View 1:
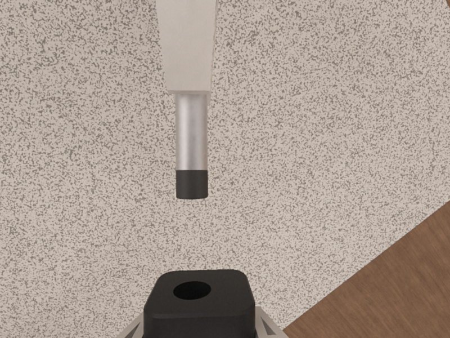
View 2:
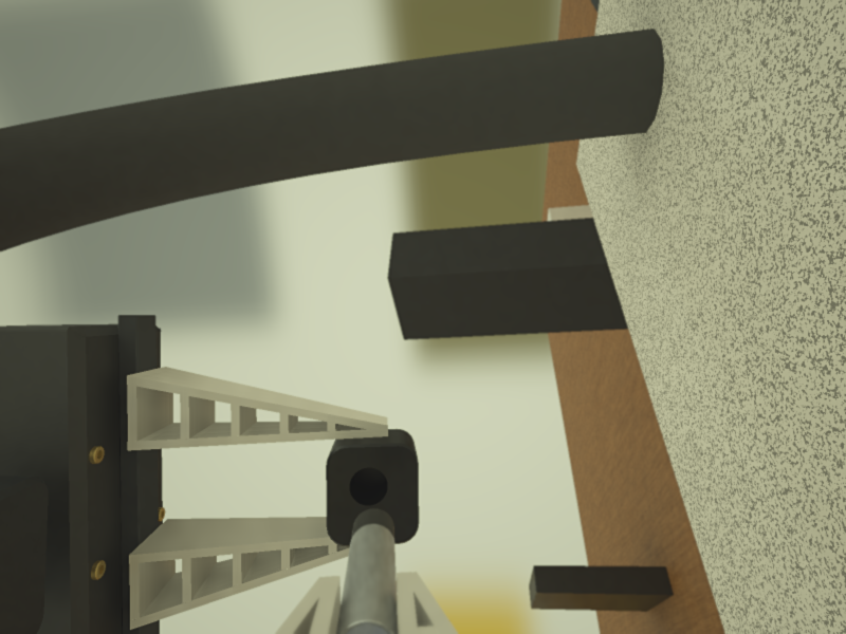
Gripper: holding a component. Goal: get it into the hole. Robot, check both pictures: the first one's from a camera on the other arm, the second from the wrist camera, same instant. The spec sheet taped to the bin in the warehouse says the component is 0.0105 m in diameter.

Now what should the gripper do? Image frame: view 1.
Move the component 2.4 mm toward the viewer. Then guide it straight in.
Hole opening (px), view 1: (192, 289)
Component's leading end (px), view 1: (192, 197)
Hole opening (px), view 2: (368, 486)
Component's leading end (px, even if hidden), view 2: (373, 528)
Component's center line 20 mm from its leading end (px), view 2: (371, 571)
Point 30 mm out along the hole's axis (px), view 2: (364, 530)
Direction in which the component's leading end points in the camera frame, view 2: [-0.08, 0.00, 1.00]
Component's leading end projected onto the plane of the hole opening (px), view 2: (376, 486)
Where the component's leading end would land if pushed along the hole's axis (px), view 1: (192, 286)
